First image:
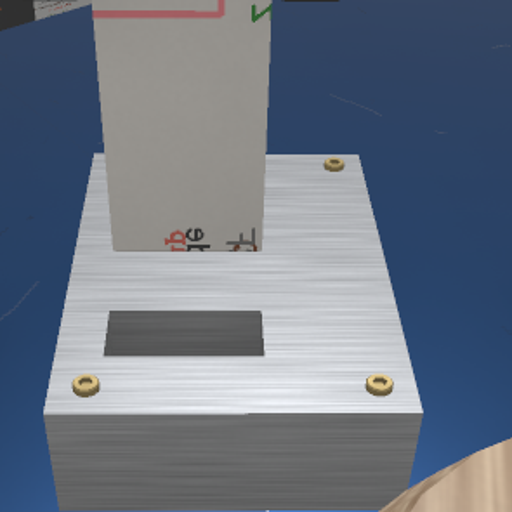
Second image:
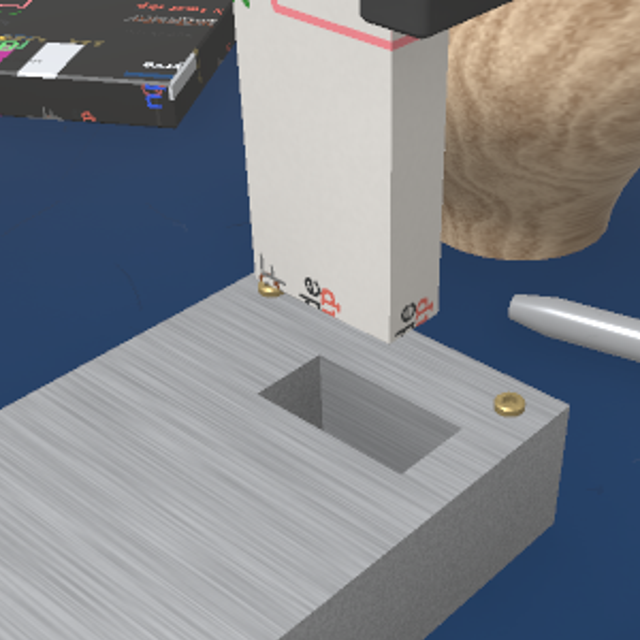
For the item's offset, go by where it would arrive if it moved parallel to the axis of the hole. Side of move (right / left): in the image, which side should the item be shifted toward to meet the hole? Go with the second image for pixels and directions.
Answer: Right
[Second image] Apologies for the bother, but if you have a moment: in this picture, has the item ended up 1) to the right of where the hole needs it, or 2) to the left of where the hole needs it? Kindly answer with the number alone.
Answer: 2
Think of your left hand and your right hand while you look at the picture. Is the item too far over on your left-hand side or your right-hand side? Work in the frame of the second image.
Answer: It's too far over on the left-hand side.
